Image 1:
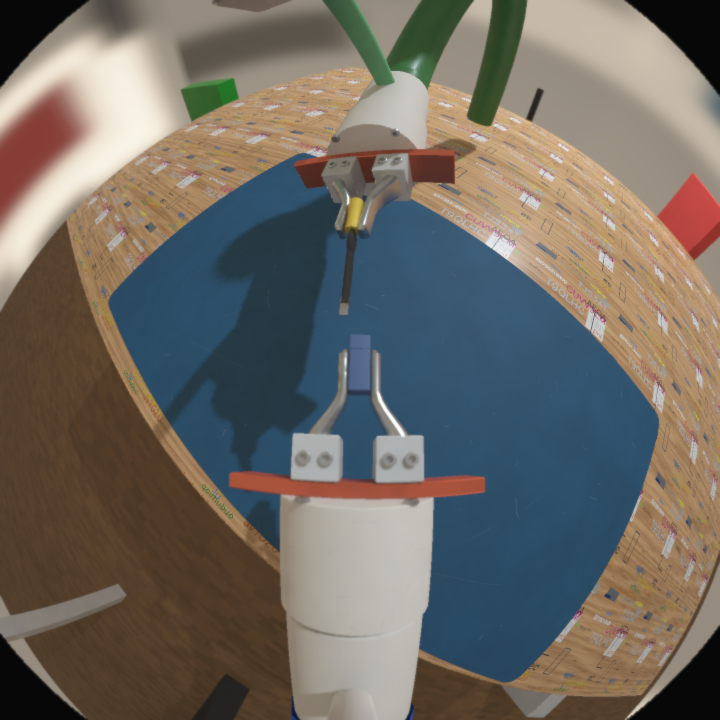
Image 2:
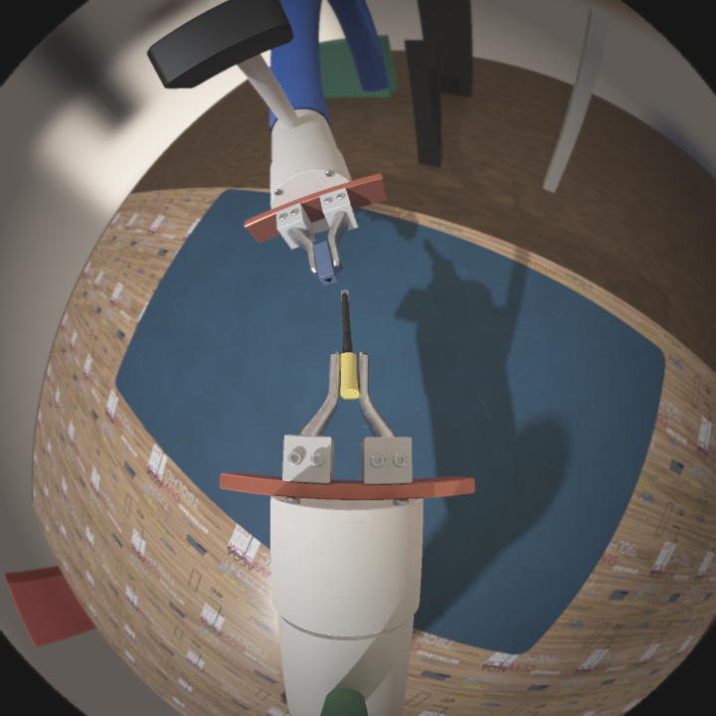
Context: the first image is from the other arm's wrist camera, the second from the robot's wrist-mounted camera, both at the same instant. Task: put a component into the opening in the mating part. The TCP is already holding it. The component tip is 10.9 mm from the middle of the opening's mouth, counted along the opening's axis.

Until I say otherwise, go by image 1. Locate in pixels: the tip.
x=343, y=315
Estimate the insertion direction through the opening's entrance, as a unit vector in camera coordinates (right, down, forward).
[-0.02, 0.94, -0.35]
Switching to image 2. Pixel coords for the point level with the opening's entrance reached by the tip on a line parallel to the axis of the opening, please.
x=340, y=274
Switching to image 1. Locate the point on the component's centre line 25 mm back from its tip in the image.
x=349, y=263
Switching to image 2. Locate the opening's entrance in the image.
x=328, y=279
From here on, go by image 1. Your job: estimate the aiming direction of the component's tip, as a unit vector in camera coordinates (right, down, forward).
[-0.09, 1.00, -0.03]
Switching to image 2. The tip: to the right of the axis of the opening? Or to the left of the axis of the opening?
right
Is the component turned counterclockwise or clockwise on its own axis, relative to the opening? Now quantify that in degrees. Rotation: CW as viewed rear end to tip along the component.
Can't tell exactly from this view: somewhere between 41 deg clockwise and 18 deg counterclockwise. A closer look or another angle would help.
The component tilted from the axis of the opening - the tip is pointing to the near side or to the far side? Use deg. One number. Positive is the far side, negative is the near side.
18
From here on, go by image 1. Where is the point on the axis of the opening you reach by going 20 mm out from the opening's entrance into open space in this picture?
x=360, y=300
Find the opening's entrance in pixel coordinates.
x=359, y=339
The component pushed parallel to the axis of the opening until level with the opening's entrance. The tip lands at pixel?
x=342, y=337
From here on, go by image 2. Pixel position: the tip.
x=344, y=291
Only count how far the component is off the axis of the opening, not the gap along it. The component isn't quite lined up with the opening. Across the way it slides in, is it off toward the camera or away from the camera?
toward
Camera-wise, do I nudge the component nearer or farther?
farther
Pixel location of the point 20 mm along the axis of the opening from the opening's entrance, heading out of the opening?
x=335, y=311
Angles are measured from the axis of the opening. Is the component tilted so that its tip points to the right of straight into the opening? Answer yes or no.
yes
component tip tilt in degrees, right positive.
7
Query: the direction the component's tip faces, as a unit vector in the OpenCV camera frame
[-0.06, -0.83, 0.55]
